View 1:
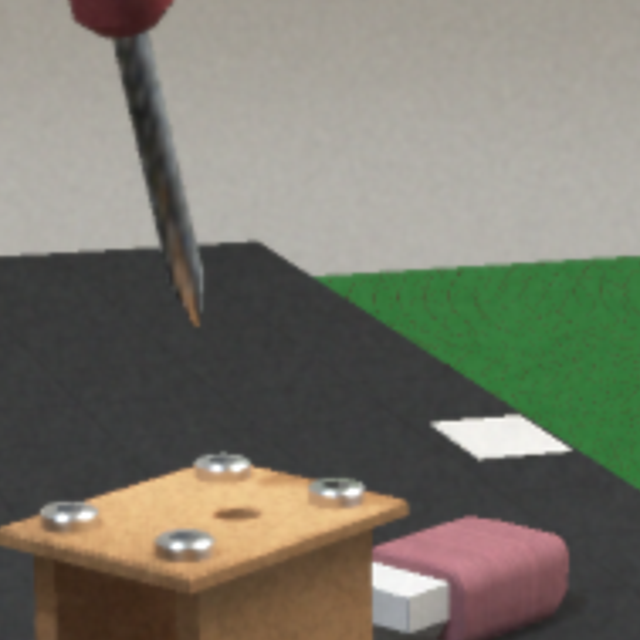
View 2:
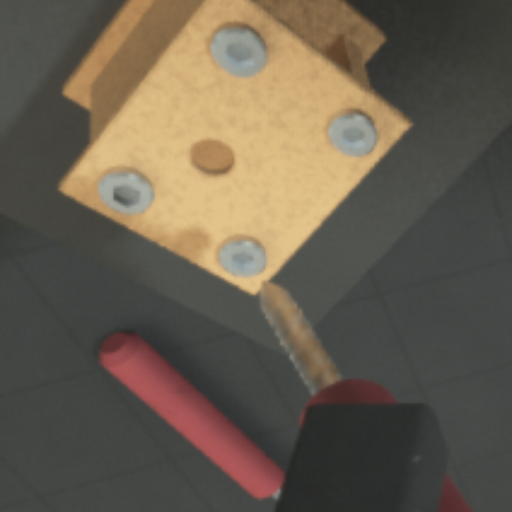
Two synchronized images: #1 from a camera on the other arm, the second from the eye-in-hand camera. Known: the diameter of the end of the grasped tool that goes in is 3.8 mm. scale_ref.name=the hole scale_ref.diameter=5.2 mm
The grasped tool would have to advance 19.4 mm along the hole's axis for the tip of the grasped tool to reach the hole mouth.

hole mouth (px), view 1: (236, 512)
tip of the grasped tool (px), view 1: (196, 325)
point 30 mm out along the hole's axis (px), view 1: (233, 235)
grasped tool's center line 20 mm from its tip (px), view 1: (157, 152)
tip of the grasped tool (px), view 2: (263, 282)
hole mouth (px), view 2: (212, 159)
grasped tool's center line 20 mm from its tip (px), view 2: (308, 354)
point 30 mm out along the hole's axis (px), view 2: (228, 306)
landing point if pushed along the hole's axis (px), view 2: (251, 192)
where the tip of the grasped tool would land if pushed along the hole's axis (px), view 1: (199, 500)

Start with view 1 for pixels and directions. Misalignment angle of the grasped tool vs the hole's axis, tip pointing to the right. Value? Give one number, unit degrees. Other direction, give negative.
+11

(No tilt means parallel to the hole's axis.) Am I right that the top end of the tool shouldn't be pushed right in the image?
No

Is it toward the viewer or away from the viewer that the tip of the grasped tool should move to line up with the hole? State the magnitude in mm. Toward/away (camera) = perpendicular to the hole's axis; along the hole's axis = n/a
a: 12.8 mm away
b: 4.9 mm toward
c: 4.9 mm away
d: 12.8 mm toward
b

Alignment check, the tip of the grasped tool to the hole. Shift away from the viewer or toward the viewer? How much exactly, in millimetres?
4.9 mm toward

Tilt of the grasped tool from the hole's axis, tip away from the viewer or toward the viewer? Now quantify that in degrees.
13° away

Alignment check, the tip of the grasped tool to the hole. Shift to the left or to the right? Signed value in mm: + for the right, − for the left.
+3.9

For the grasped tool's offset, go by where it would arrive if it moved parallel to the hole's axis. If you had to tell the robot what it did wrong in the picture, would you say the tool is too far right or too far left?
I'd say it's too far left.

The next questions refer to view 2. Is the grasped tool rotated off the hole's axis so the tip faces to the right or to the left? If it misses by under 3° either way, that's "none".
left

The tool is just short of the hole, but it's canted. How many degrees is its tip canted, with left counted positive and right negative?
+10°
